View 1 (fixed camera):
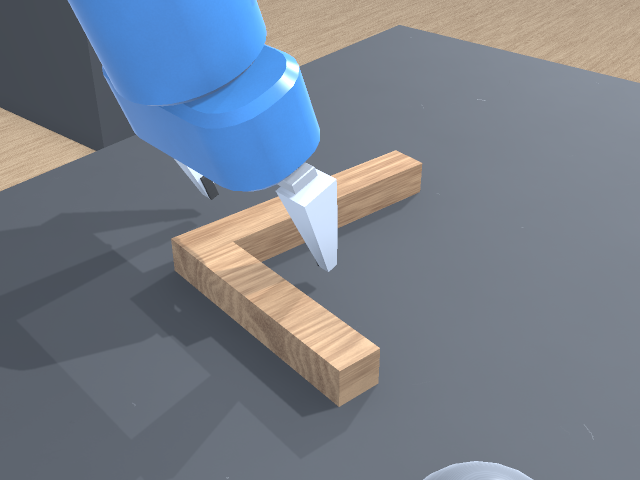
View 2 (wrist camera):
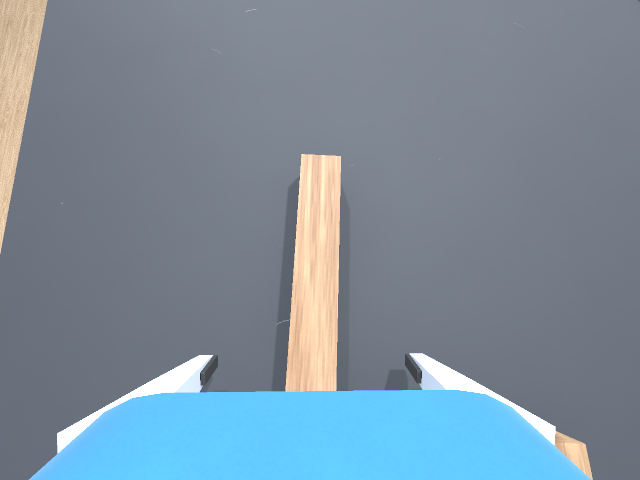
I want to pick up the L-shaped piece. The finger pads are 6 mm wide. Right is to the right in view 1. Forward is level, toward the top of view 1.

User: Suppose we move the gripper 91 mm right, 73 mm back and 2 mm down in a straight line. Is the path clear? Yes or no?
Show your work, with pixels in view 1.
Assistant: Path of the gripper's tip: (265, 227) to (451, 314)
Height above the table: 11 mm to 9 mm
After 34 mm, a finger hits the L-shaped piece at (250, 207).
Answer: No
